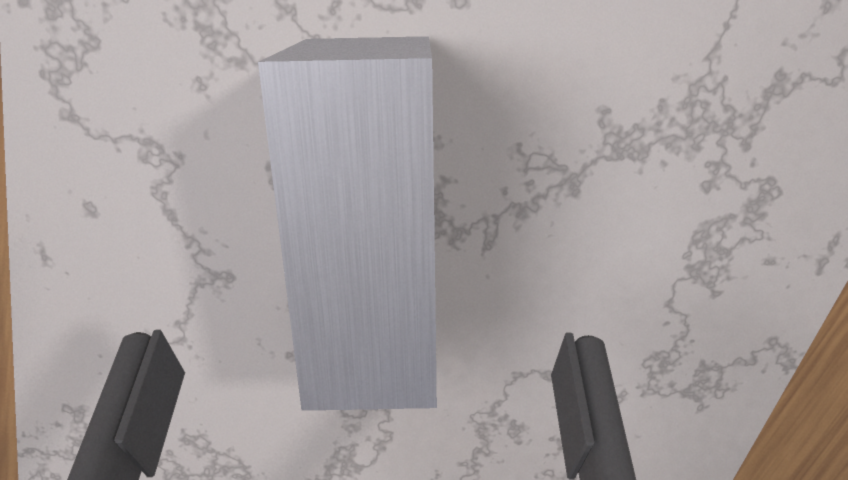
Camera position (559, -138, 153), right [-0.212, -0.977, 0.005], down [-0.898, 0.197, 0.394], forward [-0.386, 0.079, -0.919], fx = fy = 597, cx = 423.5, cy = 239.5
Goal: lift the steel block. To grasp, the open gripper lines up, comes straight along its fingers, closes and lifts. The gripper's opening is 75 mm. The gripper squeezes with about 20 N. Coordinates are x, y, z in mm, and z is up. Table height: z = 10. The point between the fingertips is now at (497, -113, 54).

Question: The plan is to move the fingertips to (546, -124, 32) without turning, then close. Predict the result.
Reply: It's held firmly, and lifts cleanly.

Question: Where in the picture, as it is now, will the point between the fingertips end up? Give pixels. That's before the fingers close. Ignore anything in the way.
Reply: (366, 74)

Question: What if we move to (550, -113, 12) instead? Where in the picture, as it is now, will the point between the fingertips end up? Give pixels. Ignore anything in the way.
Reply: (323, 52)

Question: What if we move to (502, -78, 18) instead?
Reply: (239, 281)
